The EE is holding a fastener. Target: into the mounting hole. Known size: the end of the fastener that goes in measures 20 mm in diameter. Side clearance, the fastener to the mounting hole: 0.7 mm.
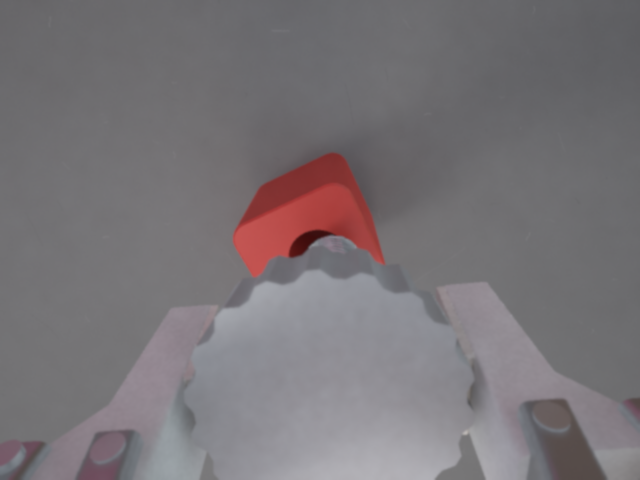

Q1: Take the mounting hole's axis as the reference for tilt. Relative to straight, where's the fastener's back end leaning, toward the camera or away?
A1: It's leaning toward the camera.

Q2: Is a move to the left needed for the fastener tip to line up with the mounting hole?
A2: Yes

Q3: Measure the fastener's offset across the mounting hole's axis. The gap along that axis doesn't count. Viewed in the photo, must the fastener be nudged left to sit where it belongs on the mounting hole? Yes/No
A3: Yes

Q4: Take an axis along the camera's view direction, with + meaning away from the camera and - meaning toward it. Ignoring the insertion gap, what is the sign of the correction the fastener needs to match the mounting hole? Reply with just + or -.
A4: +

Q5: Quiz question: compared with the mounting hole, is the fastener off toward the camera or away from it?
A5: Toward it

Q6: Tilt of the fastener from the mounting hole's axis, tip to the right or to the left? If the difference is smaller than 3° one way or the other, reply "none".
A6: none
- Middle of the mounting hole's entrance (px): (318, 257)
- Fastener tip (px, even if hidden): (333, 262)
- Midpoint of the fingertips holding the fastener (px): (330, 331)
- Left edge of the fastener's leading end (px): (307, 261)
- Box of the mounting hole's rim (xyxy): [288, 229, 348, 283]
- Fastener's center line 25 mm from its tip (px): (332, 288)
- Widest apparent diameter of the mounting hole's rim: 60 px
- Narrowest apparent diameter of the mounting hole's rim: 54 px
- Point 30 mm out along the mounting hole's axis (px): (315, 300)
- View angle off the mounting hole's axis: 25°
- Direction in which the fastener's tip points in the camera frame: [0.02, -0.24, 0.97]
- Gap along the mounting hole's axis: 5 mm
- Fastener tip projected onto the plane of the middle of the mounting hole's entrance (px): (333, 256)
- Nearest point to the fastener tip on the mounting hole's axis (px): (317, 263)
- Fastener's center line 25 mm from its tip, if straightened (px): (334, 299)
